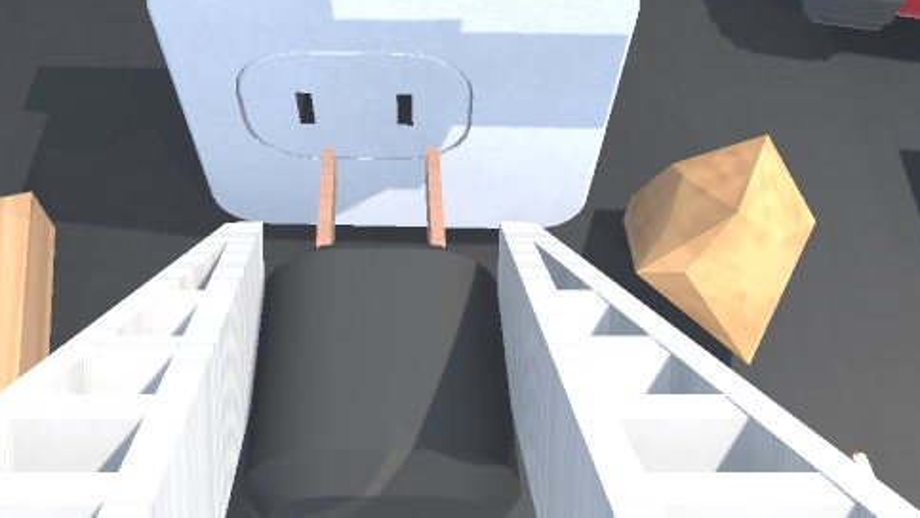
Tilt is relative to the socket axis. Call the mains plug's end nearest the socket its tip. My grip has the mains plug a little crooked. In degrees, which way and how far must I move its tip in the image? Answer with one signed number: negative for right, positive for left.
-2°
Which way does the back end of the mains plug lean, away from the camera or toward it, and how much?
Toward the camera, 10 degrees.
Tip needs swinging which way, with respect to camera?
Toward the camera.
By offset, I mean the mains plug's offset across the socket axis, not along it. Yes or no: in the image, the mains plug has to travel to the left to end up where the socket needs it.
Yes
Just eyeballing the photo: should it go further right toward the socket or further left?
It should go further left.
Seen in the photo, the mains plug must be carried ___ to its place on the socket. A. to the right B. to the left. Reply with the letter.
B
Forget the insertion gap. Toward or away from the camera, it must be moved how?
Toward the camera
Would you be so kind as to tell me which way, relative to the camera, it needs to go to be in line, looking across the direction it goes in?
Toward the camera
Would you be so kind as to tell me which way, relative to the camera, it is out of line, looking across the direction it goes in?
Away from the camera
